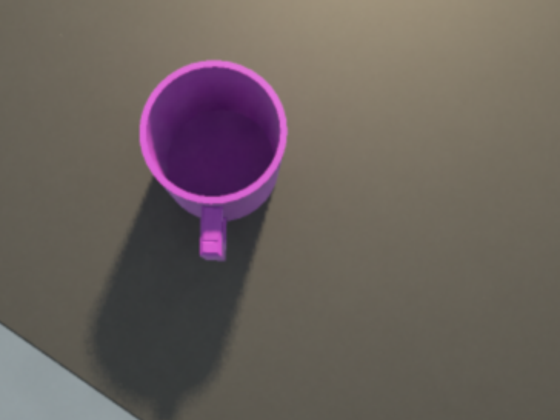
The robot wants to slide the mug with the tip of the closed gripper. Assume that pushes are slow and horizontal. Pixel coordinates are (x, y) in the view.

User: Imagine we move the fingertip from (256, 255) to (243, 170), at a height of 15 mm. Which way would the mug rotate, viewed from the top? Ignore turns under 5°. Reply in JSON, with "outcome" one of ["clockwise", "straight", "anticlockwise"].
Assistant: {"outcome": "anticlockwise"}
